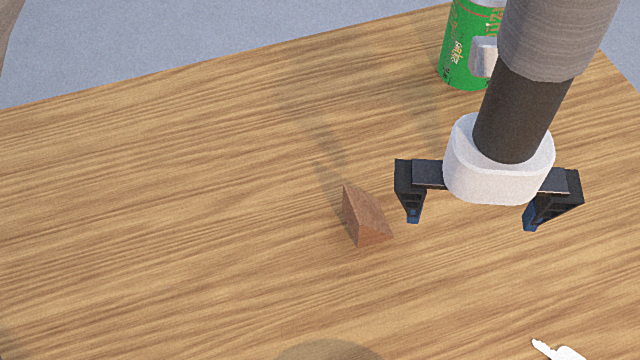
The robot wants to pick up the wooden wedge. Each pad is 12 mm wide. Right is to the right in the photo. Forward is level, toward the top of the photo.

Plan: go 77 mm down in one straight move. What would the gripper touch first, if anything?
Nothing
